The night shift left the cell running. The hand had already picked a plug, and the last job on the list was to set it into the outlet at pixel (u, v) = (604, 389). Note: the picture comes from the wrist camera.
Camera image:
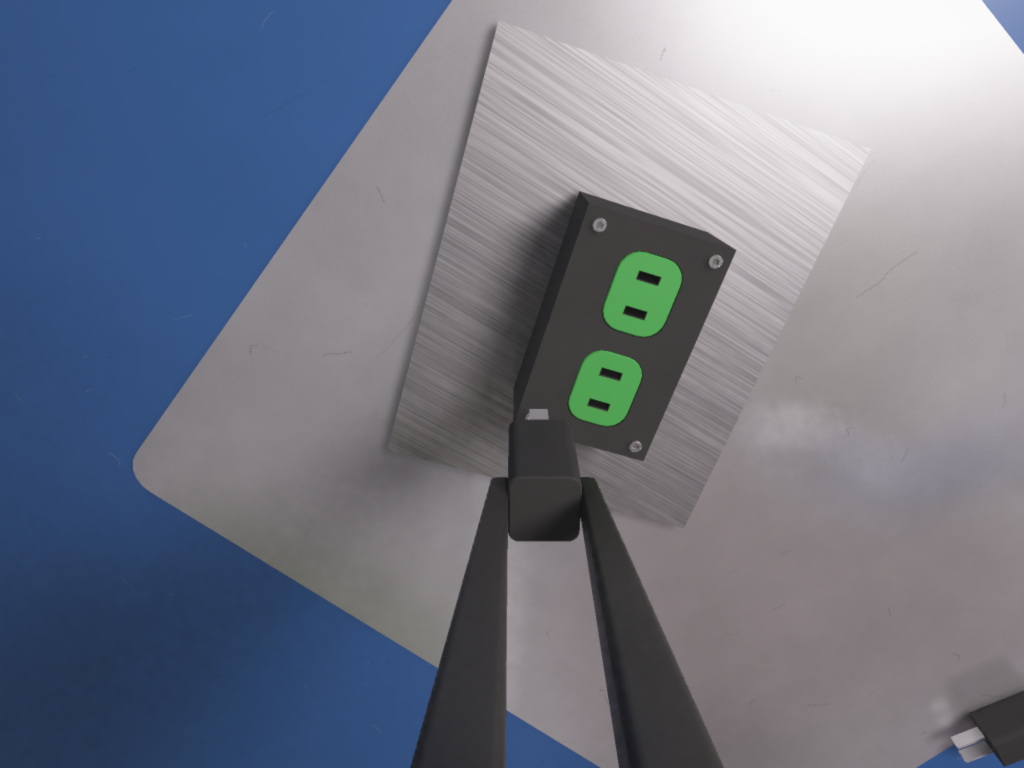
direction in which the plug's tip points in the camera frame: [0.00, -0.43, 0.90]
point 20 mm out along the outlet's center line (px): (612, 413)
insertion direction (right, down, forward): [0.01, -0.39, 0.92]
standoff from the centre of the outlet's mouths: 11 mm
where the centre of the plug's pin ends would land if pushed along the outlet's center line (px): (537, 412)
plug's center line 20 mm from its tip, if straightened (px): (540, 454)

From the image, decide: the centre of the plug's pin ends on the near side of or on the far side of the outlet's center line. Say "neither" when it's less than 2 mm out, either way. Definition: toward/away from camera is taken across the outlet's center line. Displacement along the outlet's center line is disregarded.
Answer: far side

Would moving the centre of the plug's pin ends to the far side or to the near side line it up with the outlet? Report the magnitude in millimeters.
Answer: 4 mm to the near side

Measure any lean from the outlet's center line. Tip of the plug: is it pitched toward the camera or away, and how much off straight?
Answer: Toward, 2°

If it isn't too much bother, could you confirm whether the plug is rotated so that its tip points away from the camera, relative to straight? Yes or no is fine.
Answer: No

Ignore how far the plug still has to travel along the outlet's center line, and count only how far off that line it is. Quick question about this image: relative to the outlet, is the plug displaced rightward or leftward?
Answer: It's displaced leftward.

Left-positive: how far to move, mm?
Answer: -26 mm

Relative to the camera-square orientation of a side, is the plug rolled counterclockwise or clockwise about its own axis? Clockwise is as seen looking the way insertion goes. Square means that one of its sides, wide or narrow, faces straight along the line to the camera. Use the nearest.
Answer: clockwise

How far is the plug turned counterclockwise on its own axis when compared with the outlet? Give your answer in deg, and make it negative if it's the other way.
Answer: +17

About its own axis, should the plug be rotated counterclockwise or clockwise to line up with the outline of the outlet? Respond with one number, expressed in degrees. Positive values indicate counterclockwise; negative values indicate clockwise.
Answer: -17
